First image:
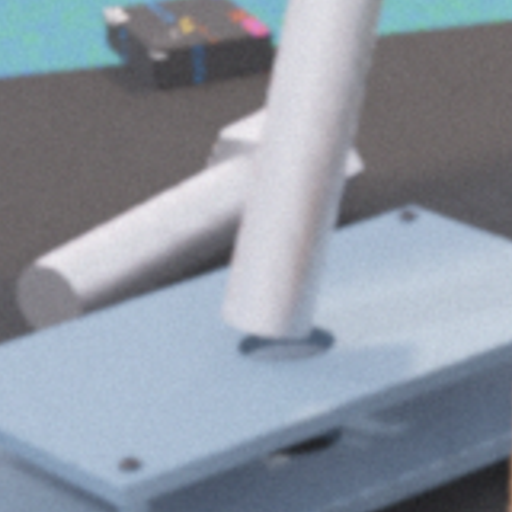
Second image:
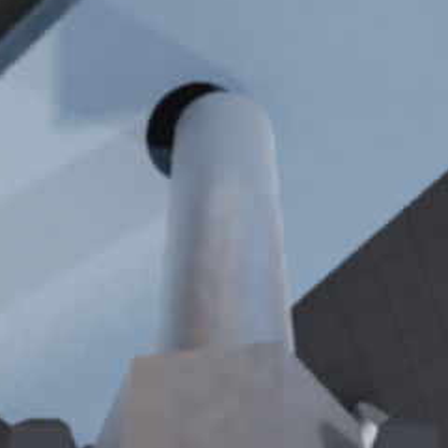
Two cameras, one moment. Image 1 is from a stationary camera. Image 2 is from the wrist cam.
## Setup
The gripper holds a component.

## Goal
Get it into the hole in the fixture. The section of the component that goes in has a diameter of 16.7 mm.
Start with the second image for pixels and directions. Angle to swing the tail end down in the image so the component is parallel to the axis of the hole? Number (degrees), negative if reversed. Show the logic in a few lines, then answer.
Tip at (223, 138)
50 mm back along its center line: (223, 310)
If it were straight, that would be at (333, 251)
The difference has a component of 54.6 px down in the image
At about 7.19 px/mm, that's 54.6 / 7.19 = 7.6 mm
Its tail end leans asin(7.6 / 50) = 9° that way, so its tip points up in the image
=> -9

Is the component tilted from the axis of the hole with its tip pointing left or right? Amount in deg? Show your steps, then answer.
Tip at (223, 138)
50 mm back along its center line: (223, 310)
If it were straight, that would be at (333, 251)
The difference has a component of 102.0 px left
At about 7.58 px/mm, that's 102.0 / 7.58 = 13.5 mm
Its tail end leans asin(13.5 / 50) = 16° that way, so its tip points right
=> 16° right

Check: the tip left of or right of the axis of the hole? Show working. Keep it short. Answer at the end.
Tip at (223, 138), hole at (197, 135)
Gap along the axis ≈ 4.0 mm
Pushed straight in, it lands at (217, 132)
Its miss has a component of 20.1 px right
Scale that way ≈ 5.59 px/mm
Offset = 20.1 / 5.59 = 3.6 mm
=> right

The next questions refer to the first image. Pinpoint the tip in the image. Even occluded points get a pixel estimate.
(266, 324)

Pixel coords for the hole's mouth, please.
(286, 343)

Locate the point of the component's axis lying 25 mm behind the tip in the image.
(294, 196)

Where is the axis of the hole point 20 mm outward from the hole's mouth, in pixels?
(279, 243)

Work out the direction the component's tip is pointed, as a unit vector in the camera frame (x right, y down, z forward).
[-0.23, 0.96, 0.18]

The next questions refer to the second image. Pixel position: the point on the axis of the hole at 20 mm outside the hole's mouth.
(229, 171)

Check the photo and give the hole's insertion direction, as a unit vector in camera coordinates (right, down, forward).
[-0.27, -0.46, 0.84]

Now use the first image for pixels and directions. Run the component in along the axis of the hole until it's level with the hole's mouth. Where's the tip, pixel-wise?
(267, 344)
